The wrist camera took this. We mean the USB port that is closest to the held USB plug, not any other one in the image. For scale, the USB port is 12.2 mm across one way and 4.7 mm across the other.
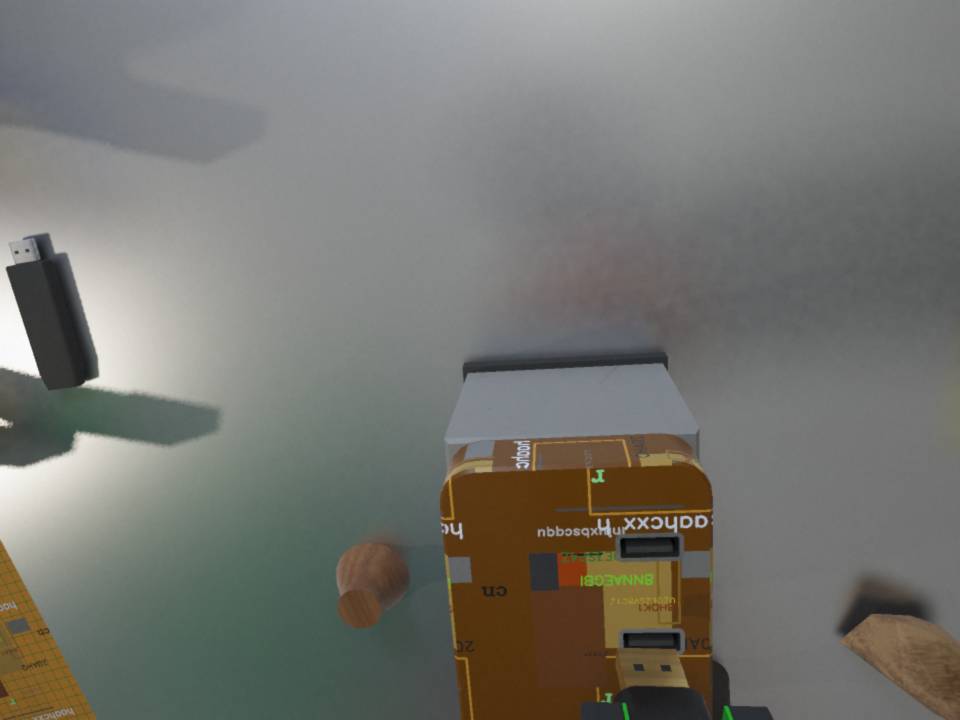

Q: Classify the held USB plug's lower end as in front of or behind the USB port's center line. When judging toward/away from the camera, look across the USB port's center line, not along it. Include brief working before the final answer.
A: Leading end at (645, 656), USB port at (651, 641)
Gap along the axis ≈ 11.4 mm
Pushed straight in, it lands at (638, 622)
Its miss has a component of 20.9 px toward the viewer
Scale that way ≈ 4.02 px/mm
Offset = 20.9 / 4.02 = 5.2 mm
Final answer: in front
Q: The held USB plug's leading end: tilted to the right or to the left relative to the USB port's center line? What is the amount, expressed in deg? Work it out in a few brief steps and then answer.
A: Leading end at (645, 656)
10 mm back along its center line: (655, 693)
If it were straight, that would be at (652, 690)
The difference has a component of 2.8 px to the right
At about 5.34 px/mm, that's 2.8 / 5.34 = 0.5 mm
Its rear end leans asin(0.5 / 10) = 3° that way, so its leading end points to the left
Final answer: left, 3°
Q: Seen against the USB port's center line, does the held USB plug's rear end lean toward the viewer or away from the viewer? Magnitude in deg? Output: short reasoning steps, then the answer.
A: If it were straight, the held USB plug would be seen about 37° from end-on
It's seen about 42° from end-on
Its rear end leans 42 - 37 = 5° away from the viewer, so its leading end points toward the viewer
Final answer: away, 5°
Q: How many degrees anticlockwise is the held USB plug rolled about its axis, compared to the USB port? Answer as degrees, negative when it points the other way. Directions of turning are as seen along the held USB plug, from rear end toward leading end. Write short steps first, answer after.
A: Across its leading end, its midline runs from (615, 655) to (675, 657)
Matched to the USB port, that would run from (615, 658) to (675, 655)
So it's rolled about 6° clockwise
Final answer: -6
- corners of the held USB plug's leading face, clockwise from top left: (616, 646), (676, 648), (674, 666), (615, 664)
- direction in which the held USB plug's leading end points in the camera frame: [0.02, -0.33, 0.94]
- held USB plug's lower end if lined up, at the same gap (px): (659, 676)
